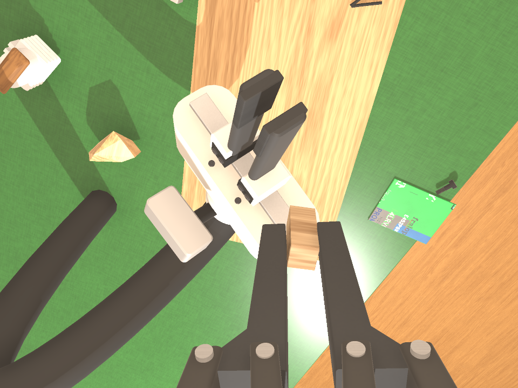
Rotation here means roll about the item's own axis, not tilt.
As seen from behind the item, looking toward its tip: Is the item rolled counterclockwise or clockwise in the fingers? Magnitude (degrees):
clockwise, 12°
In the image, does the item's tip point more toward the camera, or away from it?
away
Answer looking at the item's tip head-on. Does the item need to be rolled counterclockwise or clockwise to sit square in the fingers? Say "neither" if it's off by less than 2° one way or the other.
clockwise
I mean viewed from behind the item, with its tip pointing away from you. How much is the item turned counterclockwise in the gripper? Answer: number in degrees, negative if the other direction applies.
-12
